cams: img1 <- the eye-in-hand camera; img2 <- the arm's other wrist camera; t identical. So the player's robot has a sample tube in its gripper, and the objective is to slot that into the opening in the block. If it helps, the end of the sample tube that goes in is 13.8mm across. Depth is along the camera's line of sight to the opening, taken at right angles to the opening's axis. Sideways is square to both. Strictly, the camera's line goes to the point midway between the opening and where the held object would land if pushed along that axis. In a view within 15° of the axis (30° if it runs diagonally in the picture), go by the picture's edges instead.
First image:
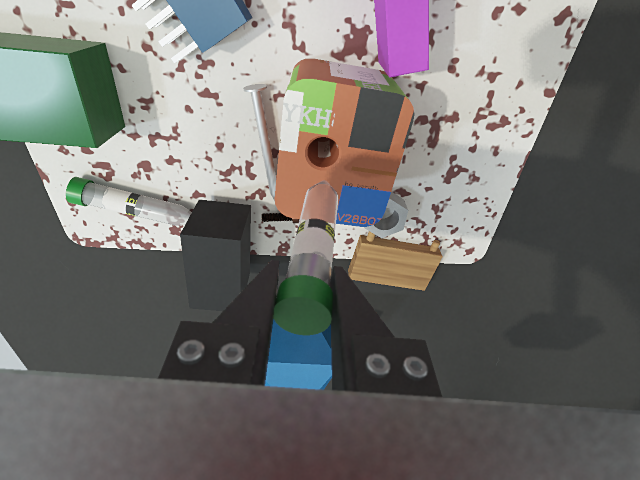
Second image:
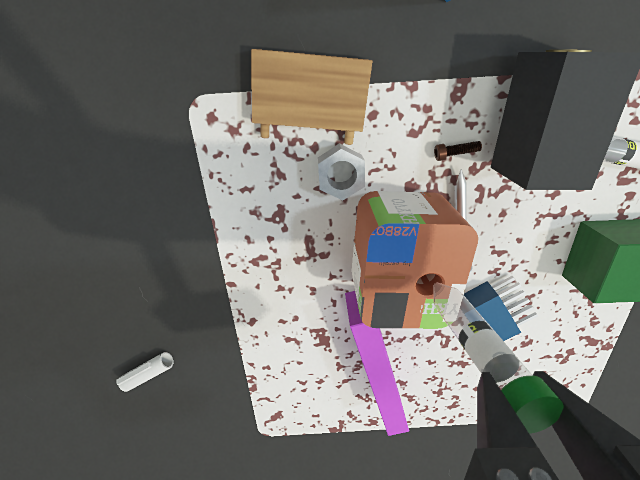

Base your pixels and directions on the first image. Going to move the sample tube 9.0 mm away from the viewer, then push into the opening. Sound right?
No. That move goes the wrong way. Tilt the sample tube's tail end 6 deg to the right, pivoting on its leading end. Shift the sample tube 9.0 mm toward the viewer. Then push it straight in.
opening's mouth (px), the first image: (323, 153)
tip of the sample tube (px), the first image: (324, 183)
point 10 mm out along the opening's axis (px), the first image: (323, 162)
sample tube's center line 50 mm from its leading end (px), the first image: (311, 257)
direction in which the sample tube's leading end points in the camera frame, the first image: [0.09, -0.62, 0.78]
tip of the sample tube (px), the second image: (436, 285)
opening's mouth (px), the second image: (429, 285)
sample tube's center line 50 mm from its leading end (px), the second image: (492, 357)
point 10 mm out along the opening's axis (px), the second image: (435, 297)
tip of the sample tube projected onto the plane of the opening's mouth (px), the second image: (429, 272)
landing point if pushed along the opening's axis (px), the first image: (323, 171)
